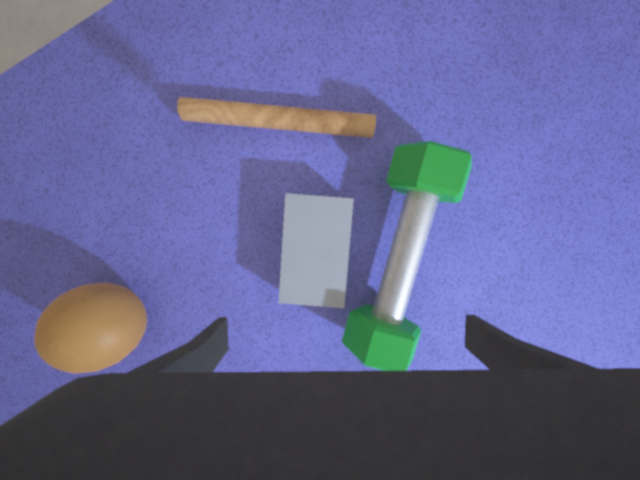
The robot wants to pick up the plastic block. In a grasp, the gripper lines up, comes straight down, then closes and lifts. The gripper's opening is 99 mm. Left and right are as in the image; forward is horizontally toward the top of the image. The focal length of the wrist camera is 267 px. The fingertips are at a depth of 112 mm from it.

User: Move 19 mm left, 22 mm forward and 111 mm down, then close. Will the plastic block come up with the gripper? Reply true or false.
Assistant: true

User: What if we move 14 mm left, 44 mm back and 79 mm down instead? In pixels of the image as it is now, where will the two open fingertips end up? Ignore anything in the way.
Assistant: [248, 344] and [384, 342]

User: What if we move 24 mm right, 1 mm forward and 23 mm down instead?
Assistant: [291, 311] and [488, 309]
